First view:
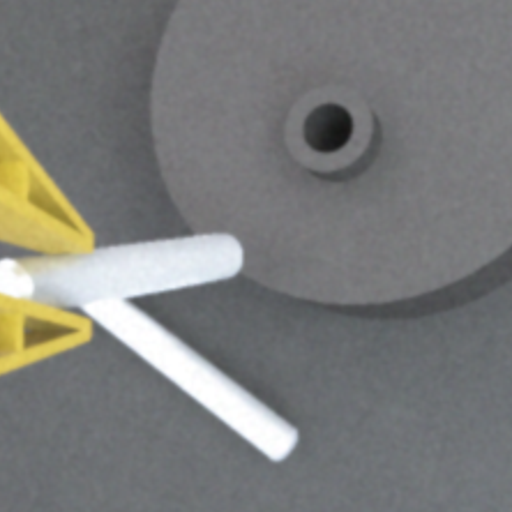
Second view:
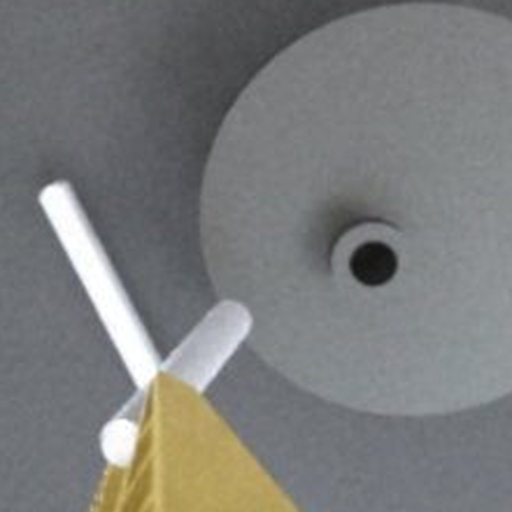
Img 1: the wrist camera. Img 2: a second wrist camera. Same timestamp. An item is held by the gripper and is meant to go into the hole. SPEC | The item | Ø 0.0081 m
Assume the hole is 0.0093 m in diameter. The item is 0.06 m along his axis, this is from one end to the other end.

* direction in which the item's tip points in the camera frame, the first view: [0.57, -0.08, 0.82]
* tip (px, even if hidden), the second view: (232, 317)
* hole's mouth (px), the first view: (327, 128)
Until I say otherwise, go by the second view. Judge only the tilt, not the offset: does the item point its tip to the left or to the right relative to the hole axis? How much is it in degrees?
right, 16°
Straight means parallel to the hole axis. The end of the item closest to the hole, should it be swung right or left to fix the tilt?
It should be swung left.
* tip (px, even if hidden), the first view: (226, 255)
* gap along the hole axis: 1.0 mm
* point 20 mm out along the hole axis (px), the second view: (388, 286)
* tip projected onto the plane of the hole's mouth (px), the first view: (227, 256)
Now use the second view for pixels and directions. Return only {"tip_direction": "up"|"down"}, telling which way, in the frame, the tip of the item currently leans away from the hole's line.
{"tip_direction": "up"}
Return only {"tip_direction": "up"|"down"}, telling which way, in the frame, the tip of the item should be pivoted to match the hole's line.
{"tip_direction": "down"}
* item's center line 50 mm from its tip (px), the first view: (52, 282)
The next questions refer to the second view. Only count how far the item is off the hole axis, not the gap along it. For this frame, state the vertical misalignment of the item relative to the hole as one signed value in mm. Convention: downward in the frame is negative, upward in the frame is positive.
-11.7 mm
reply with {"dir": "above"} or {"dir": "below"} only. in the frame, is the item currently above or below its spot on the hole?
{"dir": "below"}
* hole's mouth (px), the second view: (373, 263)
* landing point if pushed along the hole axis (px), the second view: (232, 316)
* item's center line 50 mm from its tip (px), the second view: (146, 420)
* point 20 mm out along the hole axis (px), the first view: (298, 96)
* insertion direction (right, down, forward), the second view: [0.15, -0.17, 0.97]
